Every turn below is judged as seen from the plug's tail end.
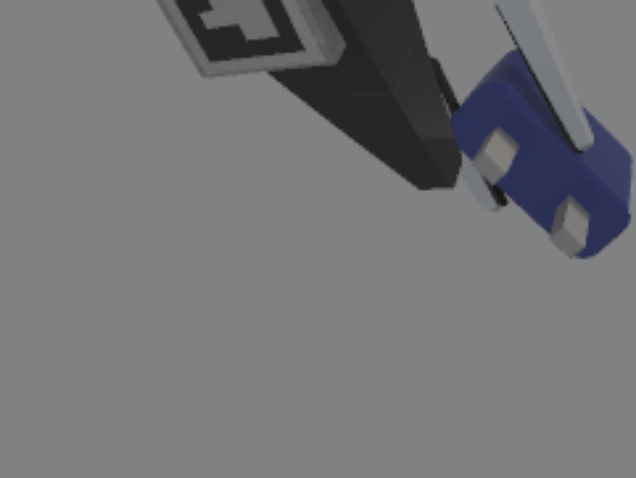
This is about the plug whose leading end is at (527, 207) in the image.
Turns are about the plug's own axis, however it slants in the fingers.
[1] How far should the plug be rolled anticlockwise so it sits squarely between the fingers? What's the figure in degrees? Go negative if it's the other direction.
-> 7.9
